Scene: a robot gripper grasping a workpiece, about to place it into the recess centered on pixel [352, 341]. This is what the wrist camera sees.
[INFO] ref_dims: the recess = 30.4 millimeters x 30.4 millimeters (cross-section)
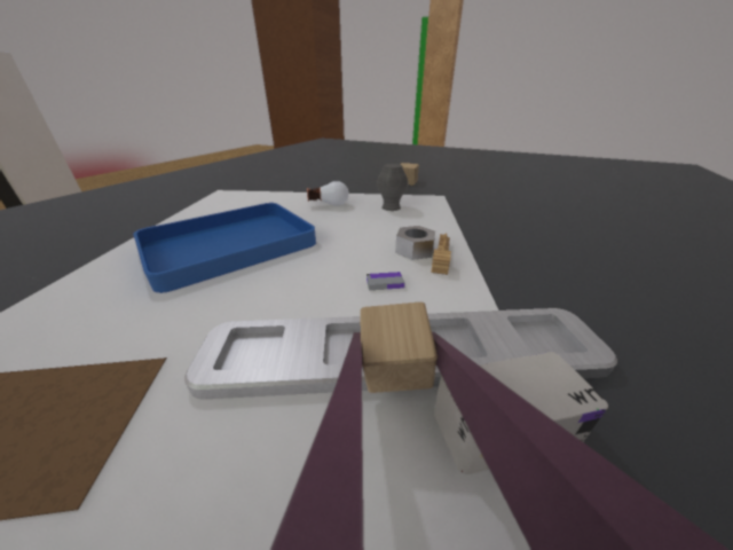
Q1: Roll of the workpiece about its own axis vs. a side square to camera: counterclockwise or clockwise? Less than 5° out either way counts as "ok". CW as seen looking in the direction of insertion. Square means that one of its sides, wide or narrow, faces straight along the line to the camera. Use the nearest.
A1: ok
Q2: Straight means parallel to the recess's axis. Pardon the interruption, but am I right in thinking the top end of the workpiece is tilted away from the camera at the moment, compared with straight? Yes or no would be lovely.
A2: No
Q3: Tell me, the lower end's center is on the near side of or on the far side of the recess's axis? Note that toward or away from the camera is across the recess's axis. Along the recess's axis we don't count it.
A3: Near side
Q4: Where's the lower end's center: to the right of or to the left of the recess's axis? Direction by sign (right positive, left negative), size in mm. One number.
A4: +22.6
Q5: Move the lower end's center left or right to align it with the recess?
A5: Left
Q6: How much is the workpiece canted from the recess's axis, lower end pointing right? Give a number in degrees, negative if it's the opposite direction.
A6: +5.7
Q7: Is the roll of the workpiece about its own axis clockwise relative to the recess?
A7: Yes
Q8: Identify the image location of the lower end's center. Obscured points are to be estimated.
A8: (397, 361)
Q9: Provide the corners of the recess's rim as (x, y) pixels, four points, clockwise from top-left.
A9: (326, 323), (378, 321), (384, 362), (322, 365)
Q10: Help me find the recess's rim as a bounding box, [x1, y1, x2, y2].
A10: [322, 321, 384, 365]
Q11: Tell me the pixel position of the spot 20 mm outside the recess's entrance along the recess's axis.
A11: (352, 312)
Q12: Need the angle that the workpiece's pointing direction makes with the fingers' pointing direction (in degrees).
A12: 52.1
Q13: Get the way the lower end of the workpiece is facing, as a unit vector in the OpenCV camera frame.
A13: [0.11, 0.70, 0.71]
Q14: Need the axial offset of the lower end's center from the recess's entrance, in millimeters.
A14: 5.6
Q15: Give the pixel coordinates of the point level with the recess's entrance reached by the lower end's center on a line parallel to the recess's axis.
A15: (396, 369)
